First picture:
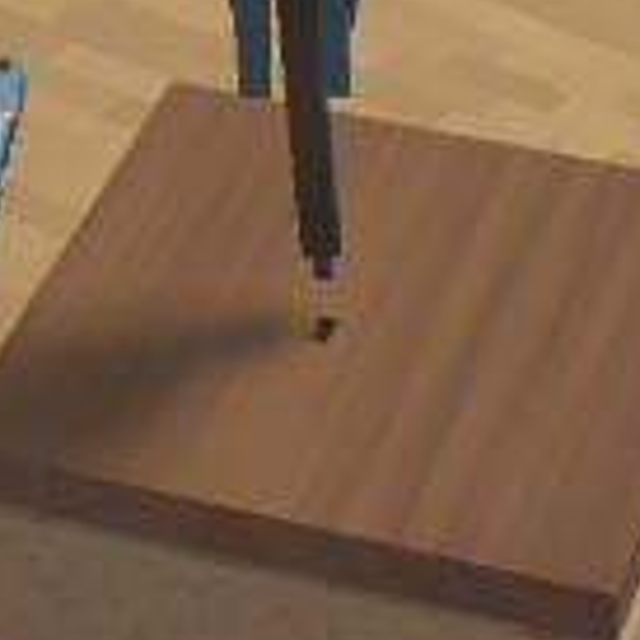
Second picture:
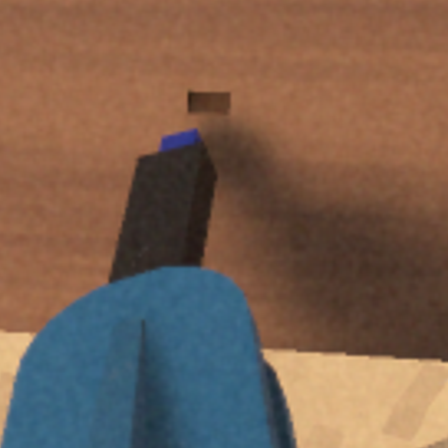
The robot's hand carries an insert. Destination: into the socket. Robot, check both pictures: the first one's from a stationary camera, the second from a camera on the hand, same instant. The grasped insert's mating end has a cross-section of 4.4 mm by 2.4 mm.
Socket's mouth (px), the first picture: (321, 330)
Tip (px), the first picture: (324, 269)
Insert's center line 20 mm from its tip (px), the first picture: (311, 143)
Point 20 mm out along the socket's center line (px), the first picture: (314, 208)
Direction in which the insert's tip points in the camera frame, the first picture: [0.08, 0.86, 0.50]
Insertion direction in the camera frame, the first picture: [0.05, 0.86, 0.52]
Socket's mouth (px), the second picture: (209, 103)
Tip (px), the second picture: (183, 140)
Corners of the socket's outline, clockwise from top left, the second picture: (188, 91), (230, 92), (229, 114), (188, 112)
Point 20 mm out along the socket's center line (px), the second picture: (191, 197)
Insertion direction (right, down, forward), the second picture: [0.16, -0.67, 0.73]
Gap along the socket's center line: 8 mm
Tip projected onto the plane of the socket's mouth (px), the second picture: (190, 103)
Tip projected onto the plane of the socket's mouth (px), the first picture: (327, 318)
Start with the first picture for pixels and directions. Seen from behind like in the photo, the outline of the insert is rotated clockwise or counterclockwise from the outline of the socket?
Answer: counterclockwise
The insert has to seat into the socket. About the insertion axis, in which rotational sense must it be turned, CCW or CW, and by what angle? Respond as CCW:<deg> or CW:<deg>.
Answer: CW:20
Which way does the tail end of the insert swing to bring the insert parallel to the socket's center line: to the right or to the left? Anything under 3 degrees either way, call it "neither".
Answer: neither
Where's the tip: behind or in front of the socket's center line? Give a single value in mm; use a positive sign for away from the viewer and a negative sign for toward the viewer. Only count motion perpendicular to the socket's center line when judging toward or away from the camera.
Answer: 2
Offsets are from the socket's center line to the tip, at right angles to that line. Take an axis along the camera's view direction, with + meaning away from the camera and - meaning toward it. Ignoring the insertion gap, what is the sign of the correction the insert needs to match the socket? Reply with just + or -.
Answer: -
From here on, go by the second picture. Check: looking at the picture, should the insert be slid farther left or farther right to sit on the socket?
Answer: Farther right
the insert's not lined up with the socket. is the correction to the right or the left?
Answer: to the right
